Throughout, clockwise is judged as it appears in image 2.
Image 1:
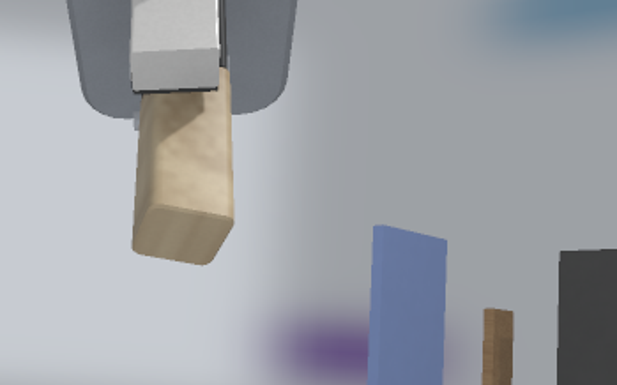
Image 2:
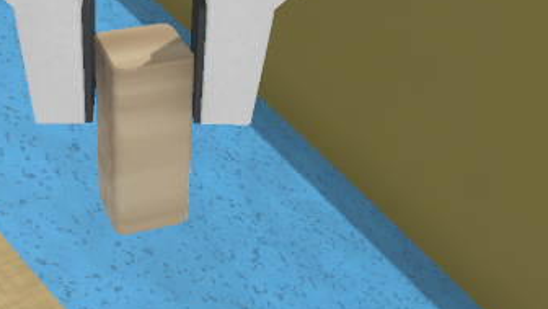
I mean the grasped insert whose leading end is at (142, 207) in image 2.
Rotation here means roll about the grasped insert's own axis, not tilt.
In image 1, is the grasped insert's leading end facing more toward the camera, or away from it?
toward
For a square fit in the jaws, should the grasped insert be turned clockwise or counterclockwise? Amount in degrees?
clockwise, 18°
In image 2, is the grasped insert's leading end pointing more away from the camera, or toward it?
away
